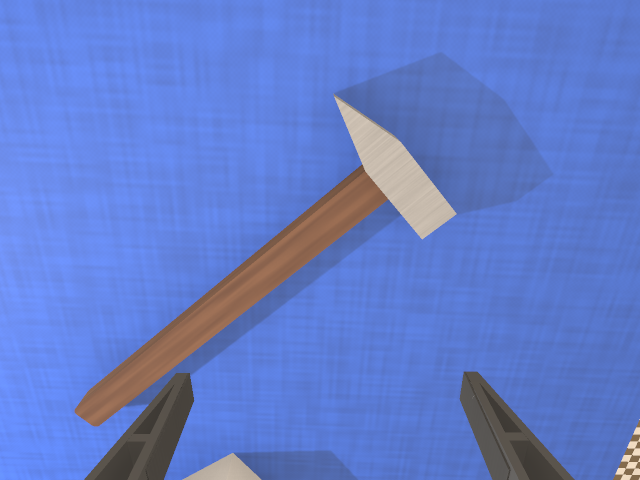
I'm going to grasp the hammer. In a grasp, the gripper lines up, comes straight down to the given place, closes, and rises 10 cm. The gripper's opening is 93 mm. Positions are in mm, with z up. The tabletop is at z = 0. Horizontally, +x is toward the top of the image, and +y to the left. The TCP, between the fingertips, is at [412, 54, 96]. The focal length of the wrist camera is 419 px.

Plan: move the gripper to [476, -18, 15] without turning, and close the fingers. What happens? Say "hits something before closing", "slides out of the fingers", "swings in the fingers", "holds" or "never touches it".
hits something before closing
